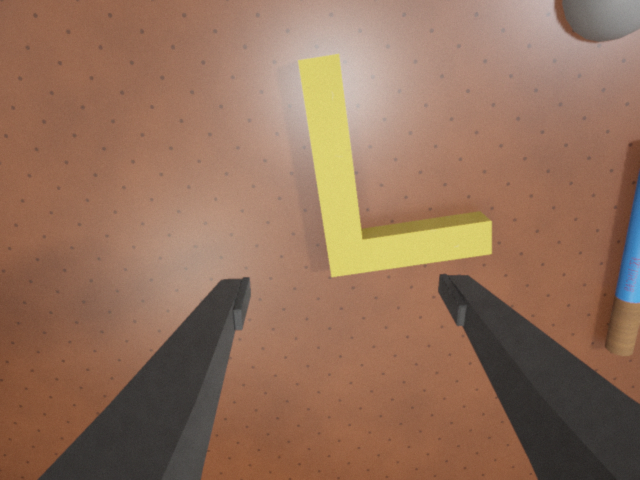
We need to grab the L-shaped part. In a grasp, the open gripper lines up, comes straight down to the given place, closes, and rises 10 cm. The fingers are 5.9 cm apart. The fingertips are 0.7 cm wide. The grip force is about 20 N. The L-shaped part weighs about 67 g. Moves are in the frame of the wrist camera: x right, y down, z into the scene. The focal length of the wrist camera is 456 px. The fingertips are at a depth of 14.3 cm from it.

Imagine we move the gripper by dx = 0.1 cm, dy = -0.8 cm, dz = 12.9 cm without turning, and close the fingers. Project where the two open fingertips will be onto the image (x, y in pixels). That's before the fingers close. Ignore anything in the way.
(286, 249) and (384, 248)

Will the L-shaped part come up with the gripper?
No.

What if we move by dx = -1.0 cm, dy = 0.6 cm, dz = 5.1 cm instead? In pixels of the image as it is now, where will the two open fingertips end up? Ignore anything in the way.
(246, 288) and (384, 286)

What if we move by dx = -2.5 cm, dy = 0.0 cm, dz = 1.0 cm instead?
(179, 282) and (355, 279)

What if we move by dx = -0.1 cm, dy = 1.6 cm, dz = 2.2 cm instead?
(258, 322) and (420, 319)

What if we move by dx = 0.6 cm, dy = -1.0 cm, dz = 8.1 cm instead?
(288, 249) and (407, 247)
